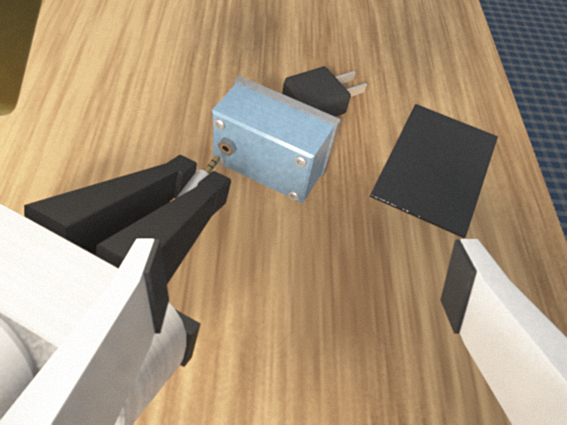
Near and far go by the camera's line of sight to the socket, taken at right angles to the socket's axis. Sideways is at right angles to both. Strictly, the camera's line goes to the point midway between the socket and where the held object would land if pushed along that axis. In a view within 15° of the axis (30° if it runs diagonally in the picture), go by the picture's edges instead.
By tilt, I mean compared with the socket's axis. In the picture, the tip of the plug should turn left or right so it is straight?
right
